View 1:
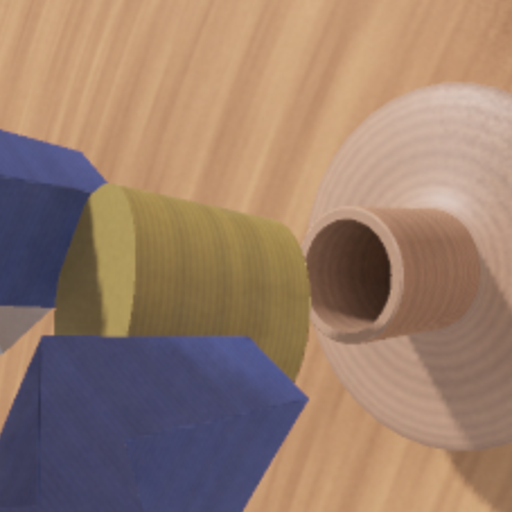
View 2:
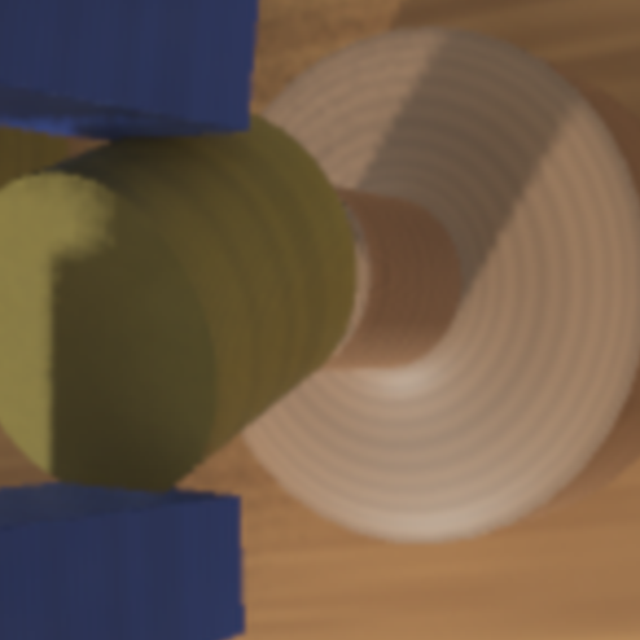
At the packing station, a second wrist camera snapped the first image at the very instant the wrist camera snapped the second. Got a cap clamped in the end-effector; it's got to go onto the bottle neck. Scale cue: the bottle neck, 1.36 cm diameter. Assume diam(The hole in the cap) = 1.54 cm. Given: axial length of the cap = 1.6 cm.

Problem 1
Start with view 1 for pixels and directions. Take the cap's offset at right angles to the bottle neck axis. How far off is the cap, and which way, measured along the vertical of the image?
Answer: 3.4 mm toward the bottom
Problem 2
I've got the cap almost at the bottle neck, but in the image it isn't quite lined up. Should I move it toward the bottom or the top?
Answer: top
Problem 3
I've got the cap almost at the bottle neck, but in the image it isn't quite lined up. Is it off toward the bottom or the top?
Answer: bottom
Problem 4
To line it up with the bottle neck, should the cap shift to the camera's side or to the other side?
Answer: the camera's side
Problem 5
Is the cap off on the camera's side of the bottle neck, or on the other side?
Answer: the other side
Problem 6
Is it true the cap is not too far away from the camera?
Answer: No
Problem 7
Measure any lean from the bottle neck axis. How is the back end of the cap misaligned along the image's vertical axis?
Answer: Tilted up
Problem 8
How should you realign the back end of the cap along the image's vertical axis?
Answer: Tilt it down
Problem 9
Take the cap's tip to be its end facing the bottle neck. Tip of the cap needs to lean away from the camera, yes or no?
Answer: Yes
